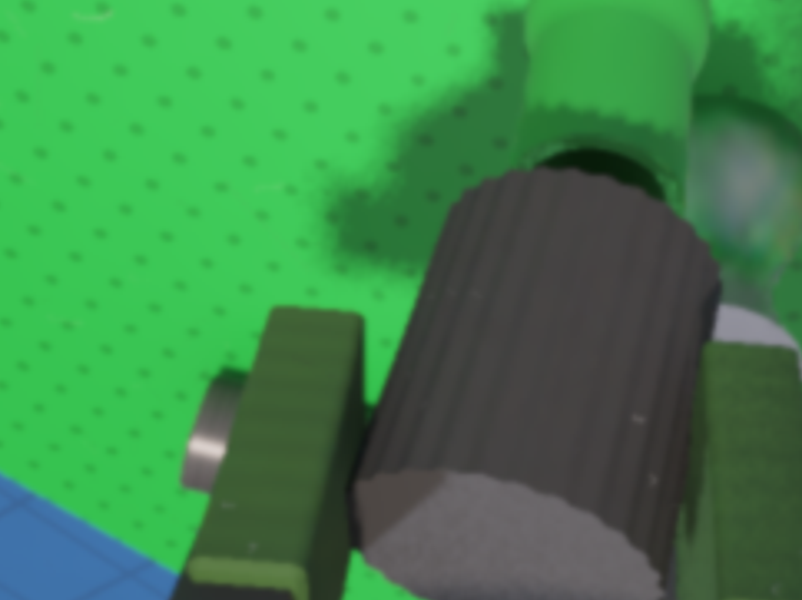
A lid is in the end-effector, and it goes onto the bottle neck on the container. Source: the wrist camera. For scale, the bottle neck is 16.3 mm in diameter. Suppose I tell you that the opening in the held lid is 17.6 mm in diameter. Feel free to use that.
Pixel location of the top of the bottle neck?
(593, 205)

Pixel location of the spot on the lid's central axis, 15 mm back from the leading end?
(535, 425)

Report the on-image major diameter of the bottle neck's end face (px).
182

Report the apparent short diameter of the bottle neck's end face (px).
134

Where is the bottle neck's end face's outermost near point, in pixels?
(602, 135)

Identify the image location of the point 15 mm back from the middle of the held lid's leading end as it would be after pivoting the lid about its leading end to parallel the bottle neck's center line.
(560, 411)

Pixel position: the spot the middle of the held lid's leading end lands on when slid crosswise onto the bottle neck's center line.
(581, 297)

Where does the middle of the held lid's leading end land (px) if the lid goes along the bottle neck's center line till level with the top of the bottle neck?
(593, 171)

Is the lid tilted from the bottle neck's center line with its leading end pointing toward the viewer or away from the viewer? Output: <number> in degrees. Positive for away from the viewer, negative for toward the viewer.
-9.3

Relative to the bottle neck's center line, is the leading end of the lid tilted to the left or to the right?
Right

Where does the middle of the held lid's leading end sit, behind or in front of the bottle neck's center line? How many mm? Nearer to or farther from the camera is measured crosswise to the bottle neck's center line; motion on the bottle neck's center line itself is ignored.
4.0 mm in front

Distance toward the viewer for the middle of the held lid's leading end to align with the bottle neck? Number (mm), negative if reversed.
-4.0
